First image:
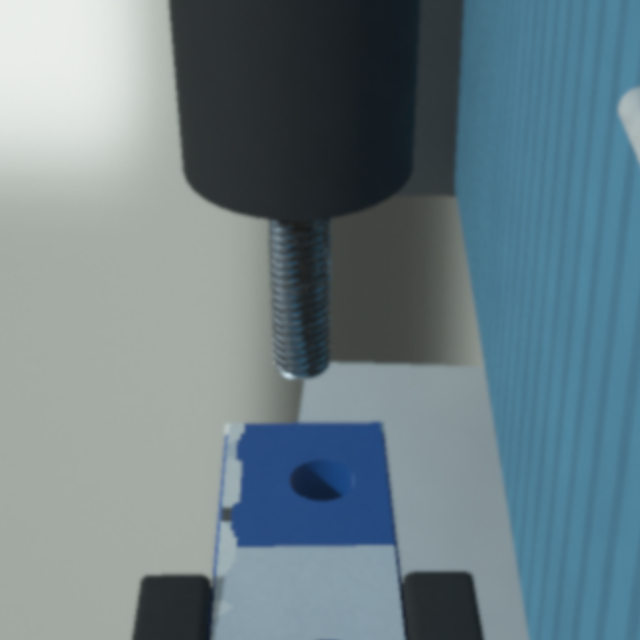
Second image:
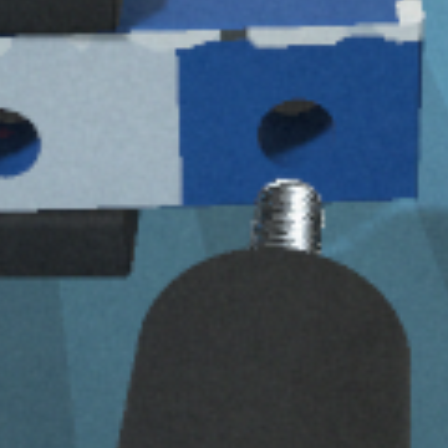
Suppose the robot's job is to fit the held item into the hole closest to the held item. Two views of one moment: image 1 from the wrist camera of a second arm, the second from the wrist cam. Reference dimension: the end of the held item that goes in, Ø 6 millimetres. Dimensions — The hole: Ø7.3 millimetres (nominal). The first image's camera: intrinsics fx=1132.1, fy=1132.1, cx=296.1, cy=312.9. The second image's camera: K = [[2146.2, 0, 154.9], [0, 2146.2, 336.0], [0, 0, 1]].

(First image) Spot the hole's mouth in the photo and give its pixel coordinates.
(322, 480)

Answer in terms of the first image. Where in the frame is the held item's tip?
(301, 363)

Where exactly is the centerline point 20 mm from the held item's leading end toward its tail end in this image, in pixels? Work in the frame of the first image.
(298, 193)

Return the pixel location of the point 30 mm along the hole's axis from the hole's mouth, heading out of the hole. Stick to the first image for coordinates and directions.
(321, 237)

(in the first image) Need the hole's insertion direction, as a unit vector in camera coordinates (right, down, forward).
[0.01, 0.86, 0.50]

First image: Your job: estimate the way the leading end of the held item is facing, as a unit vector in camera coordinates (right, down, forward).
[0.02, 0.81, 0.59]

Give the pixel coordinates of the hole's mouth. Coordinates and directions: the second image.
(297, 134)

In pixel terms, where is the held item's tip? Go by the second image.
(288, 207)

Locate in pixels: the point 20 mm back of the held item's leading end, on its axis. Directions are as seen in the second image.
(275, 339)

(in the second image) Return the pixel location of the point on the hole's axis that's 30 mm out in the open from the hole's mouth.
(315, 315)

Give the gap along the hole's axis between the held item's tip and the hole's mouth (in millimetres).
16.4

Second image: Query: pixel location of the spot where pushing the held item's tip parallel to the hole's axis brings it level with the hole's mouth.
(280, 115)

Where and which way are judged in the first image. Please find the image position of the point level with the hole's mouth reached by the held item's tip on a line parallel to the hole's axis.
(303, 488)

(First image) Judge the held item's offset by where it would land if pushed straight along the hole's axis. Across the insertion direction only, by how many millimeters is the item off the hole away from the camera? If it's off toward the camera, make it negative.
-1.5 mm

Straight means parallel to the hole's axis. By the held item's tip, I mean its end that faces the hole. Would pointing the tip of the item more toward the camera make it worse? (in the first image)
No

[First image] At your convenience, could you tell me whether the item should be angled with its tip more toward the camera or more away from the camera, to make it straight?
Toward
